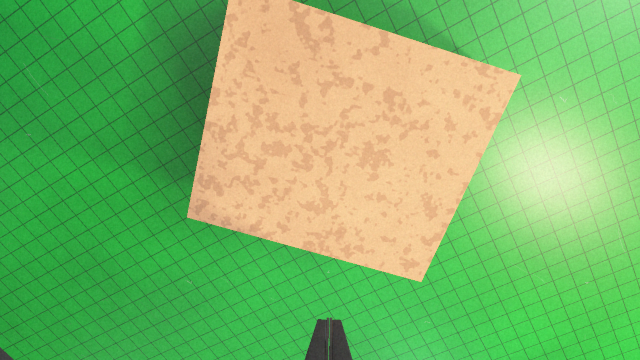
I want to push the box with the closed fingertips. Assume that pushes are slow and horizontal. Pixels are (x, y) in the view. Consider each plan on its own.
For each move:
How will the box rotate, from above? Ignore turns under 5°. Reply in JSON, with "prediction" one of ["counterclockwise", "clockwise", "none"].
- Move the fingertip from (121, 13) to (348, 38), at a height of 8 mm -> {"prediction": "clockwise"}
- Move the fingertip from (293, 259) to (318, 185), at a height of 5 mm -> {"prediction": "none"}
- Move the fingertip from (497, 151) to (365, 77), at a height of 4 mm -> {"prediction": "counterclockwise"}
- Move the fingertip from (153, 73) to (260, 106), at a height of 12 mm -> {"prediction": "none"}
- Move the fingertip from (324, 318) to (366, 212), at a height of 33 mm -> {"prediction": "counterclockwise"}
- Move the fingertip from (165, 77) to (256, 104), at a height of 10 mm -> {"prediction": "none"}
